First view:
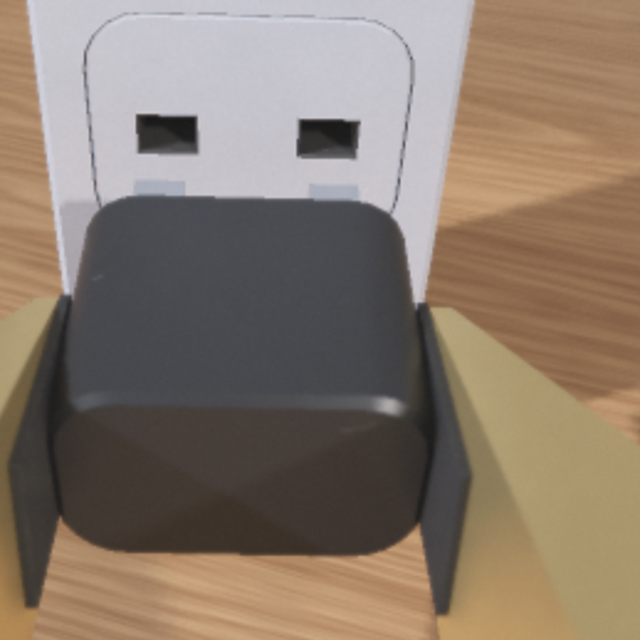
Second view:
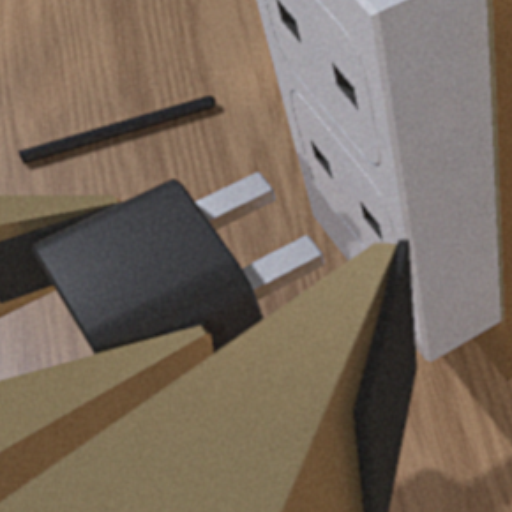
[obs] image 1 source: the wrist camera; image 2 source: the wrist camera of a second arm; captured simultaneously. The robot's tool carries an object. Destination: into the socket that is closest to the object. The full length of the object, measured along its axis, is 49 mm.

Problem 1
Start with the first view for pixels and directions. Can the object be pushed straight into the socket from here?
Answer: Yes. It's lined up and straight, so guide it straight in.
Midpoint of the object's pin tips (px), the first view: (246, 193)
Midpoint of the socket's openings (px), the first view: (247, 137)
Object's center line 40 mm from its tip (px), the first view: (241, 416)
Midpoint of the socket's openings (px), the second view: (346, 189)
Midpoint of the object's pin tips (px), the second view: (292, 216)
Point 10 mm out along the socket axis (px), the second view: (306, 209)
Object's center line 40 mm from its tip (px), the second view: (120, 303)
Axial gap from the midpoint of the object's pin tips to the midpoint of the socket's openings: 13.6 mm
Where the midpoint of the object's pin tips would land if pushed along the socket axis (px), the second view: (346, 189)
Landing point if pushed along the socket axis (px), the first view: (247, 137)
